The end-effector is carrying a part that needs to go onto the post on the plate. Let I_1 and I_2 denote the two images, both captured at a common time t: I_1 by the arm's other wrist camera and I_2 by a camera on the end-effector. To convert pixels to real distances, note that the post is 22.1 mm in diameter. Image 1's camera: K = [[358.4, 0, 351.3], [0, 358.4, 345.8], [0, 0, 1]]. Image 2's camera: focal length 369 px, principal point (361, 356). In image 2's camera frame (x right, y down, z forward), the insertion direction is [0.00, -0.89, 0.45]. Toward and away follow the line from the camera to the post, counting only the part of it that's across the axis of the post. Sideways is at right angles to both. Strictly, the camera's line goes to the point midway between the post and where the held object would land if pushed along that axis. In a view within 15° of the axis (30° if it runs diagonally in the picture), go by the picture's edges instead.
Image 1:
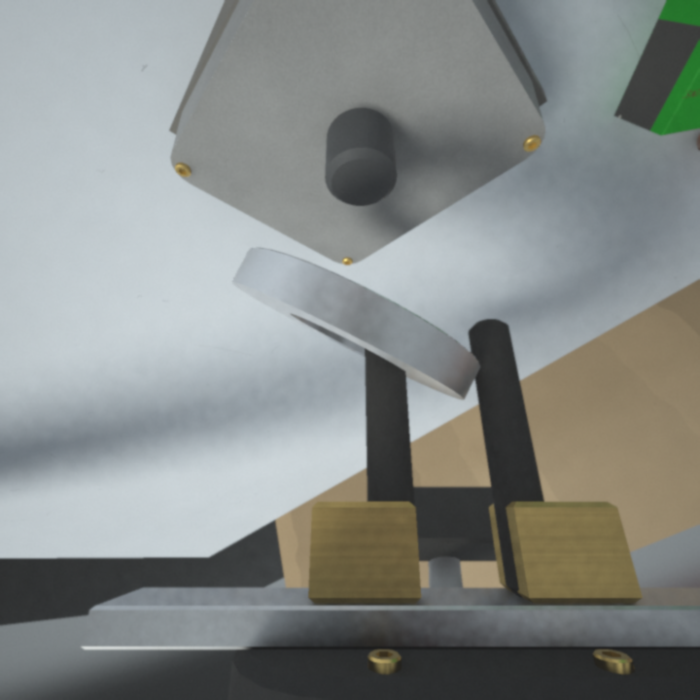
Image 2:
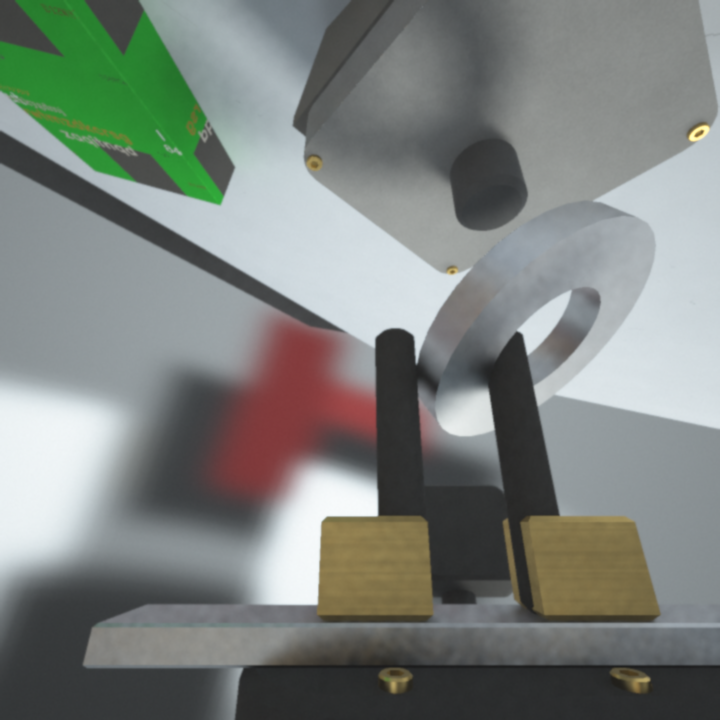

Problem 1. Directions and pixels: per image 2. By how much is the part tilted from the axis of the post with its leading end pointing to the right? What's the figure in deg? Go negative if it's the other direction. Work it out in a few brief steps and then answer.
Leading end at (519, 326)
10 mm back along its center line: (549, 350)
If it were straight, that would be at (527, 361)
The difference has a component of 24.0 px to the right
At about 4.51 px/mm, that's 24.0 / 4.51 = 5.3 mm
Its rear end leans asin(5.3 / 10) = 32° that way, so its leading end points to the left
So: -32

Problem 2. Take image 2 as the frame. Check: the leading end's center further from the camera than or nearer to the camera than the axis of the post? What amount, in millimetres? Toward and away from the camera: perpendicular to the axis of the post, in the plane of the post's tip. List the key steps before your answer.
Image 2: leading end at (519, 326), post at (491, 209)
Image 1: leading end at (362, 314), post at (360, 184)
Let g be the gap along the axis, d the offset away from image 2's camera, and s the offset to the right in image 2
s ≈ 0.5 mm
In image 2 it looks 30.2 mm out along the axis: 0.7 g + 0.71 d = 30.2
In image 1 it looks 31.0 mm out along the axis: 0.69 g - 0.66 d + 0.3 s = 31.0
Solving: g = 43.9 mm, d = -0.8 mm
So: 0.8 mm nearer

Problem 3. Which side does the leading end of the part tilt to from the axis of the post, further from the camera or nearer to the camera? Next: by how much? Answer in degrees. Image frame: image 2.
4 degrees further
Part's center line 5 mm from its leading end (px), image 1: (353, 331)
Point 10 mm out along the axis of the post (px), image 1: (361, 209)
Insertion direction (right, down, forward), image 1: [0.00, -0.93, 0.38]
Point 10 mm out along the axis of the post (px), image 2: (496, 233)
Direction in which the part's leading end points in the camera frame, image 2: [-0.45, -0.62, 0.64]
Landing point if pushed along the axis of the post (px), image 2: (492, 206)
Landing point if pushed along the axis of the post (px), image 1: (360, 187)
